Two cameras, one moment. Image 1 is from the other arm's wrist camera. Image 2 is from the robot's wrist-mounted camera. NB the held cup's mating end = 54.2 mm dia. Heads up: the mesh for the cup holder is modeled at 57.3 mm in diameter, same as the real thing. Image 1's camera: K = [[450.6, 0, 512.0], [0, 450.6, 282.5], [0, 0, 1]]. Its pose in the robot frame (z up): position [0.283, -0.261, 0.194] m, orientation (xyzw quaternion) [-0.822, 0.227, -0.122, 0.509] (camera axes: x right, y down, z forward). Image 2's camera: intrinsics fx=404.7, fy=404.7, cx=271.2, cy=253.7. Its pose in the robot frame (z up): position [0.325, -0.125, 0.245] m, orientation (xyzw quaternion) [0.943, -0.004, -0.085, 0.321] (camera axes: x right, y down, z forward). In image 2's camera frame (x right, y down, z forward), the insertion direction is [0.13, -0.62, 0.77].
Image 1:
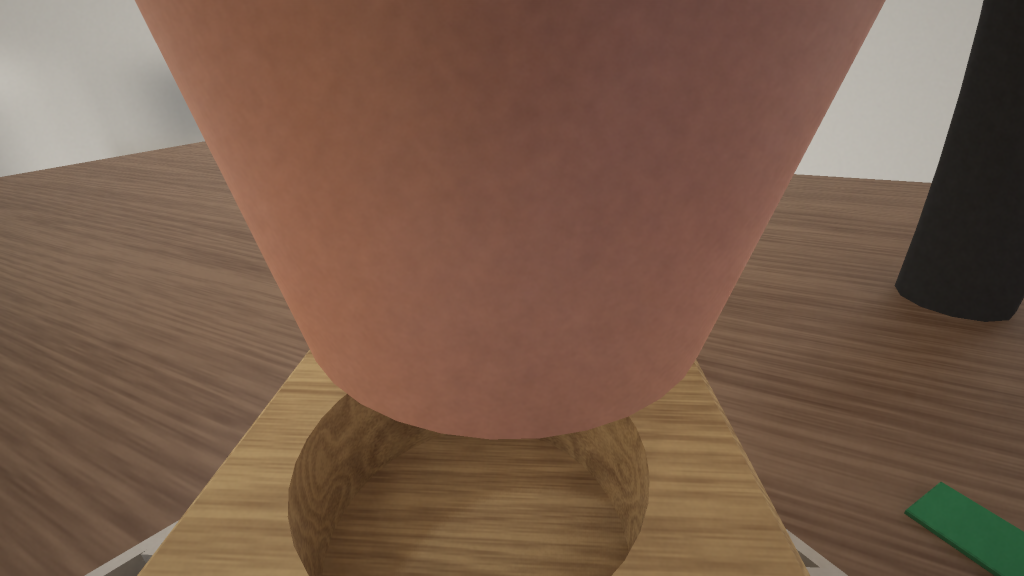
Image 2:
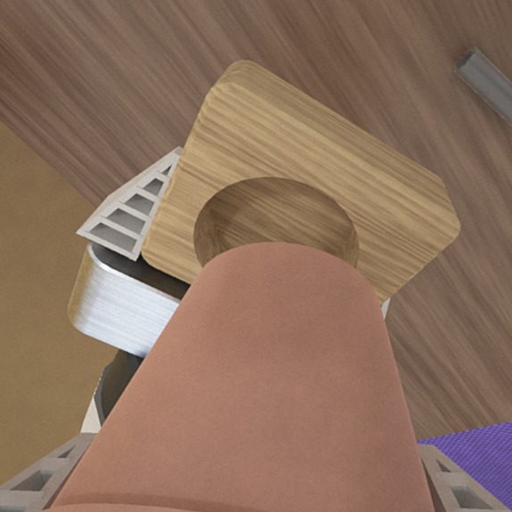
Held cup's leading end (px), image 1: (506, 288)
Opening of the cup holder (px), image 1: (473, 445)
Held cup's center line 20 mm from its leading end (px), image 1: (508, 149)
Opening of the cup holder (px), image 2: (274, 251)
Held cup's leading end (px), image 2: (284, 313)
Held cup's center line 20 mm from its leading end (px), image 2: (274, 374)
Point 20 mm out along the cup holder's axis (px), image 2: (266, 291)
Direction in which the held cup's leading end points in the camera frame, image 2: [0.15, -0.67, 0.73]
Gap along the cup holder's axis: 28 mm
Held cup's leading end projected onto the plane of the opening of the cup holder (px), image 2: (292, 252)
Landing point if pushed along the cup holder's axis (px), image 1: (507, 432)
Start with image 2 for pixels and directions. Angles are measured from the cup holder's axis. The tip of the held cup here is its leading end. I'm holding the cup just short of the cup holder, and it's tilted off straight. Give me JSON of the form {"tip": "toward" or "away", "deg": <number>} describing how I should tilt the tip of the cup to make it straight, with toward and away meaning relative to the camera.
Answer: {"tip": "away", "deg": 4}
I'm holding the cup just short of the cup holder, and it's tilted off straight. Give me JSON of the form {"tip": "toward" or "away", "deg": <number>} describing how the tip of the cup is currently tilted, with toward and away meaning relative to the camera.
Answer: {"tip": "toward", "deg": 4}
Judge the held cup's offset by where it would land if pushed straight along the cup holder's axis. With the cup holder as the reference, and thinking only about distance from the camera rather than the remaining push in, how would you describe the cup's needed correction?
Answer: Further from the camera
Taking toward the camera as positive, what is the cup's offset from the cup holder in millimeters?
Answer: 1 mm
